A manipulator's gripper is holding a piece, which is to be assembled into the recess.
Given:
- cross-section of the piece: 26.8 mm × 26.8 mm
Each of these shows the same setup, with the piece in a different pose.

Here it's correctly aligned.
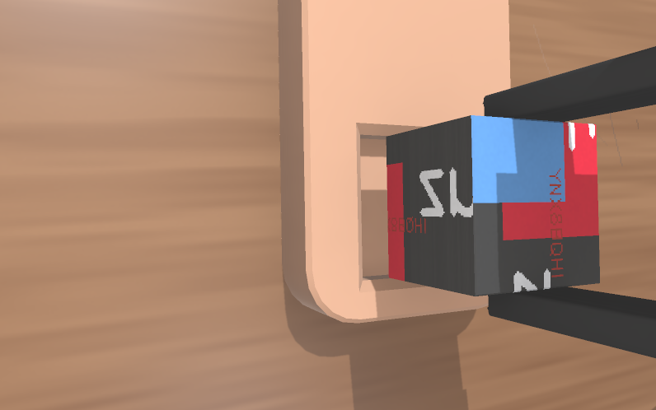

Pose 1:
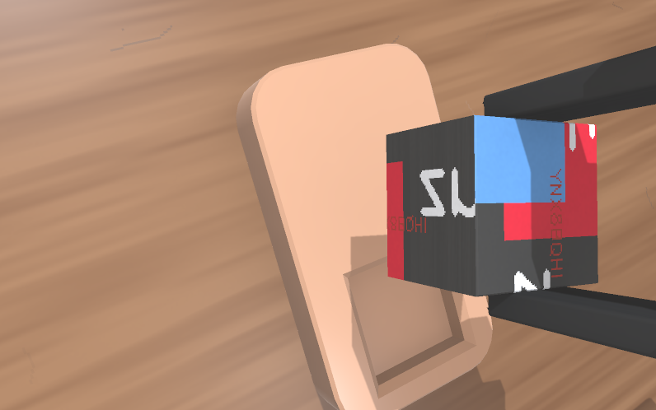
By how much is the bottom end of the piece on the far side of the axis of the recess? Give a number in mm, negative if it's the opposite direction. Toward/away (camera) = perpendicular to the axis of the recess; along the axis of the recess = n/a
-18.2
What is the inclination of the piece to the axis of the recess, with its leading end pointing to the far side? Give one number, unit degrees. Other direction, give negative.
-1
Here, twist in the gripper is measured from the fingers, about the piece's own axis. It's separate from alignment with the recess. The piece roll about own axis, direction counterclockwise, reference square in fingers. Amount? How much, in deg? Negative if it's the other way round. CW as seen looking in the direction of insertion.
0
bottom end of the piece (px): (442, 204)
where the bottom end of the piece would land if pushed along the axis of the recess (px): (368, 206)
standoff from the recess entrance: 28.3 mm

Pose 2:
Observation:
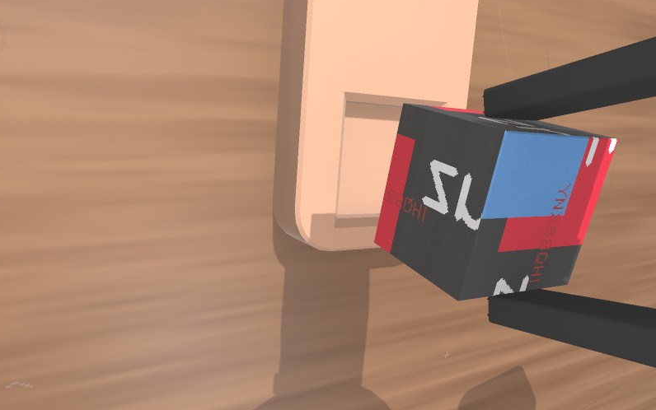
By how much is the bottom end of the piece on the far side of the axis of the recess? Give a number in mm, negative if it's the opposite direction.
-11.8
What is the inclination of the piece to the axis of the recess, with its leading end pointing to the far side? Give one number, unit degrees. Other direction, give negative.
-1
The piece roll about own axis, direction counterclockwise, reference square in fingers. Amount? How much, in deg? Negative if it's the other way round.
0
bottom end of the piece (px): (441, 176)
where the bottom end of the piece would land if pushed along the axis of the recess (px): (355, 162)
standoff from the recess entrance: 29.6 mm
